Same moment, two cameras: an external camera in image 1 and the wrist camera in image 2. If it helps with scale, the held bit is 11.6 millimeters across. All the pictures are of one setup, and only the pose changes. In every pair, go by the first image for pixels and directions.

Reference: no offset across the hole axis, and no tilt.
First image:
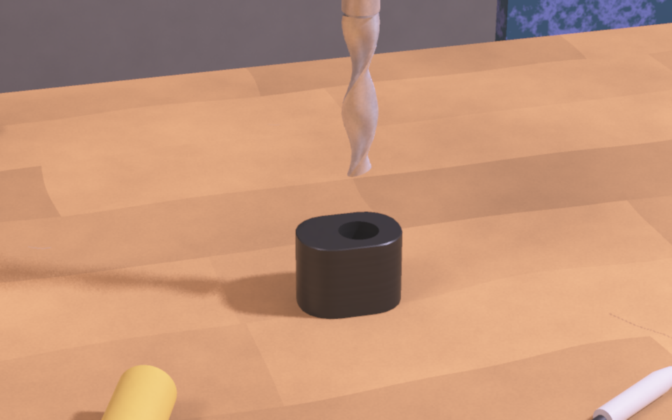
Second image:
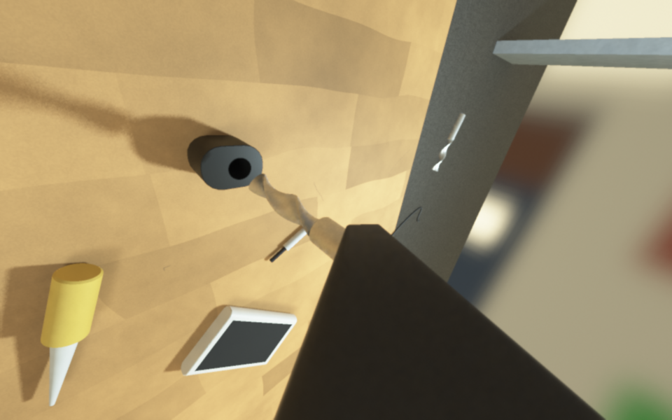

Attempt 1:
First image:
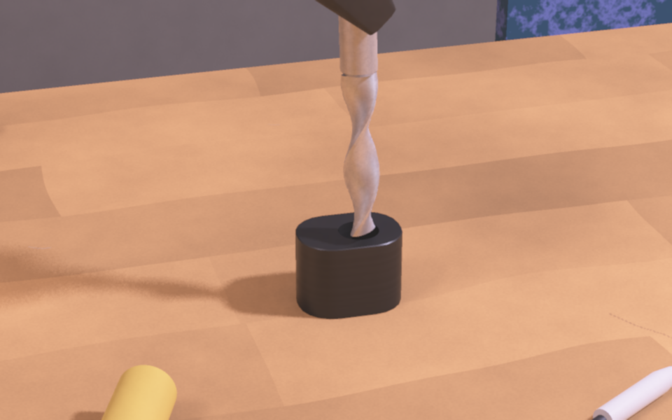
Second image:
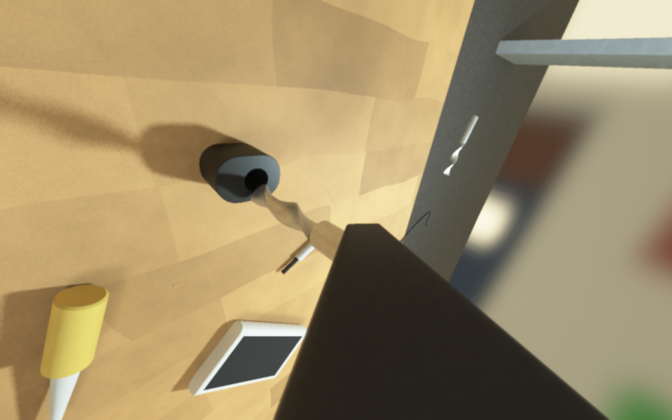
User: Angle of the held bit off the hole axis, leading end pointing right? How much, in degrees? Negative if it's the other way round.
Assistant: 1.9
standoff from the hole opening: 3.0 mm
